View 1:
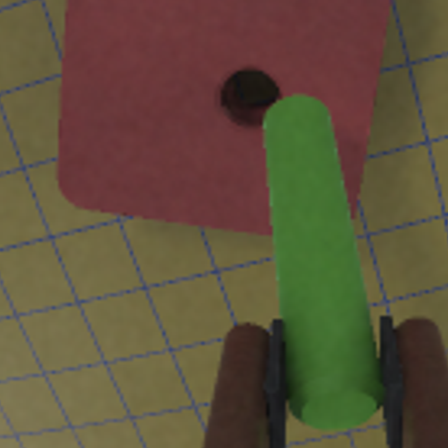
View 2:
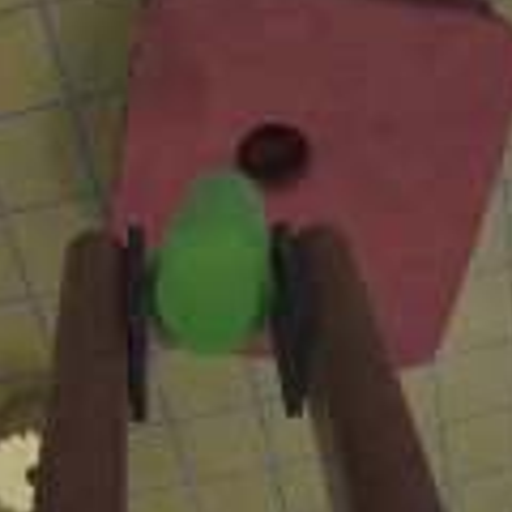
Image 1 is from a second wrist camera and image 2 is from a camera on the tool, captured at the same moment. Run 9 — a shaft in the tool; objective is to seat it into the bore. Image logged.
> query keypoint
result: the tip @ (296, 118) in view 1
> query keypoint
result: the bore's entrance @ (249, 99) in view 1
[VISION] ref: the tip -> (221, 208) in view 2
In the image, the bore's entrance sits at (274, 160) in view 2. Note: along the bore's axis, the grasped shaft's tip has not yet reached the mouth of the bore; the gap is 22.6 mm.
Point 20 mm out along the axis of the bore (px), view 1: (243, 118)
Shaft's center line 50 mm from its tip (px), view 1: (316, 260)
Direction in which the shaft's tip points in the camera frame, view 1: [-0.10, -0.61, 0.79]
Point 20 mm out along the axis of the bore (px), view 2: (285, 200)
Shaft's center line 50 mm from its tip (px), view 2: (215, 247)
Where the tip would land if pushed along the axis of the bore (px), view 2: (214, 162)
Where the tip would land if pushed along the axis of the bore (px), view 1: (298, 98)
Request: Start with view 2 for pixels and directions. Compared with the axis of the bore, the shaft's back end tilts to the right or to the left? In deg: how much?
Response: Left, 0.8°
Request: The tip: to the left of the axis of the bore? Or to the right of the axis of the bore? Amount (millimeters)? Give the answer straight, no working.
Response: Left, 13.5 mm
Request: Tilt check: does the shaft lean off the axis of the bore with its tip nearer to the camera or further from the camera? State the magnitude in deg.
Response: Further, 21.4°
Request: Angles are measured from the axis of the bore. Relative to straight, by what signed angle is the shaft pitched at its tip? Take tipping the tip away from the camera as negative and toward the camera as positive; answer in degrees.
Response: -21.4°
